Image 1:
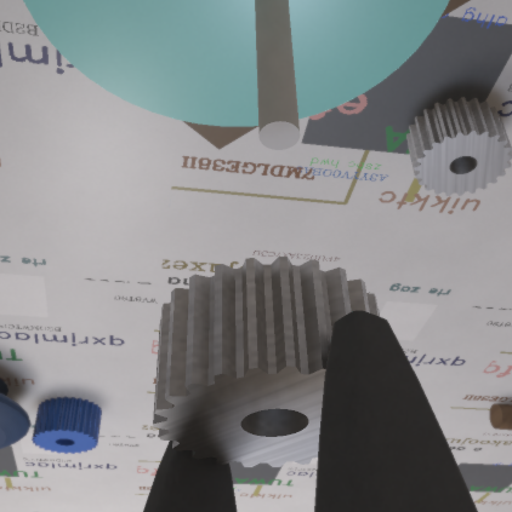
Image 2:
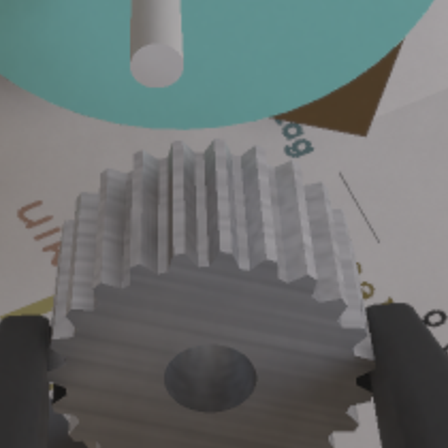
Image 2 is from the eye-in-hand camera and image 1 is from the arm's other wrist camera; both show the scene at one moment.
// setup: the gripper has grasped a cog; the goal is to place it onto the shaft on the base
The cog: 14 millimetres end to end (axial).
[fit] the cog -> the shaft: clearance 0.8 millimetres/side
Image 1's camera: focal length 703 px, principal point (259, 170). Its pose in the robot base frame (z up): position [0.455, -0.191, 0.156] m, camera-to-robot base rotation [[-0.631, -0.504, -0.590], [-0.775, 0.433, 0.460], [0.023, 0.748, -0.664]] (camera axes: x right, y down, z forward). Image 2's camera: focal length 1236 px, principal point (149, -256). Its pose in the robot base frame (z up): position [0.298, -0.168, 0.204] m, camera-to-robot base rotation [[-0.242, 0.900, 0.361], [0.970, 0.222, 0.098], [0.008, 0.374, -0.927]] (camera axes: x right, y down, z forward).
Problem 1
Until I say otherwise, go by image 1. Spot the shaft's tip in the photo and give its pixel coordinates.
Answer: (279, 135)

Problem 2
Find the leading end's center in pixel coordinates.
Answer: (269, 319)

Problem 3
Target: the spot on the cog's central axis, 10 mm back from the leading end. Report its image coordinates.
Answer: (273, 389)

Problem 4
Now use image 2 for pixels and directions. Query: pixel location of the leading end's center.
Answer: (205, 257)

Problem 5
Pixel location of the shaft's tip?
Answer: (156, 65)

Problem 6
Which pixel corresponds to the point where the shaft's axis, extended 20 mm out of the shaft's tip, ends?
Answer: (159, 178)

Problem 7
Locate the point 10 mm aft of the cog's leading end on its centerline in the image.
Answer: (208, 338)

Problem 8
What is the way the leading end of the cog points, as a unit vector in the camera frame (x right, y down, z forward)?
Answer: [0.01, -0.37, 0.93]

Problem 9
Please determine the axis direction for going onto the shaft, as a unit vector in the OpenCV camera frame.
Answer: [-0.01, -0.37, 0.93]

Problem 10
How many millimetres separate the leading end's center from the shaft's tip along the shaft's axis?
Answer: 31.5 mm

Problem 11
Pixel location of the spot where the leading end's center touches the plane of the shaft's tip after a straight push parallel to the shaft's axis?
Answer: (192, 65)

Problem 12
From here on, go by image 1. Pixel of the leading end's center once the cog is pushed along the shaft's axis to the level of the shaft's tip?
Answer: (263, 151)

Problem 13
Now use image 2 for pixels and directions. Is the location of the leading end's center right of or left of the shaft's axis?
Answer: Right

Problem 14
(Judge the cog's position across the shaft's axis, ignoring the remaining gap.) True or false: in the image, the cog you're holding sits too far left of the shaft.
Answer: False

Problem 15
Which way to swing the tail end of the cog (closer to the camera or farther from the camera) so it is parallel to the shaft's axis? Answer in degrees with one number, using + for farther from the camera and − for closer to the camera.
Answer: 0

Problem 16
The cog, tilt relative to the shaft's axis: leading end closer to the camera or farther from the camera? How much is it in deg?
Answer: 0°

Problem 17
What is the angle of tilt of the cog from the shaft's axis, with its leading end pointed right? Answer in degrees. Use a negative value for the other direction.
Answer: +1

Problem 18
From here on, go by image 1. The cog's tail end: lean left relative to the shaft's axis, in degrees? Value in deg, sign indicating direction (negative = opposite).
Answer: -1

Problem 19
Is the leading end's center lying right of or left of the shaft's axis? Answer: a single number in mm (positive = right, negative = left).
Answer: -2.8

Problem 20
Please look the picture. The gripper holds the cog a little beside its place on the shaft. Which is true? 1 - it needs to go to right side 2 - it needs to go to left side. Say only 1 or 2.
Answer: 1
